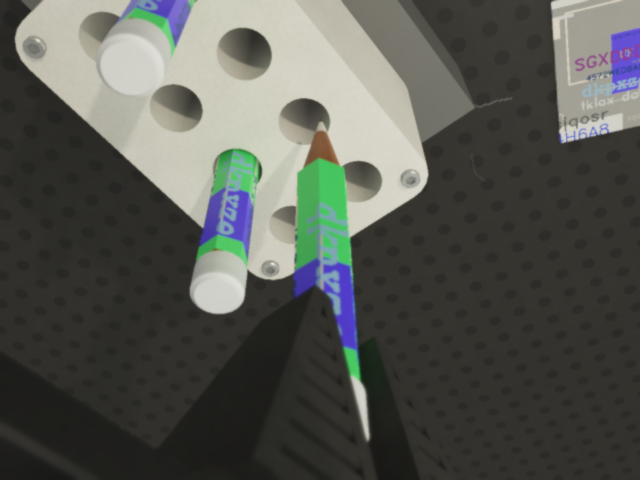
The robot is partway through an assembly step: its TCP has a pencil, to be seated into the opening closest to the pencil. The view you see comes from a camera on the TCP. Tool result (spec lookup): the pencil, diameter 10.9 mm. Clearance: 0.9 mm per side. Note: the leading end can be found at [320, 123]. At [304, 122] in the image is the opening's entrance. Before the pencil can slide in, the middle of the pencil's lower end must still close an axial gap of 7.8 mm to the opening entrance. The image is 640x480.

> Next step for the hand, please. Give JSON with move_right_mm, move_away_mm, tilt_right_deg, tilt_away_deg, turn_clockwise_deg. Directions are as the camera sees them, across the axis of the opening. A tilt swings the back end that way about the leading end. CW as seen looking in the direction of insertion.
{"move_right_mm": -3.9, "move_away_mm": 3.5, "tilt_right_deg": 0, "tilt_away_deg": 0, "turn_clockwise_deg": 0}

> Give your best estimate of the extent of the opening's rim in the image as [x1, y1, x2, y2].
[278, 98, 330, 145]

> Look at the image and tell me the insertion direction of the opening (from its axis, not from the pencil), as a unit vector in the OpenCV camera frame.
[-0.01, -0.59, 0.81]

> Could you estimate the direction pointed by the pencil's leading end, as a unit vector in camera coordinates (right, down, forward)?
[-0.01, -0.59, 0.81]

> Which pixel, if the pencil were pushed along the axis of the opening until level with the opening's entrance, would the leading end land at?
[320, 108]
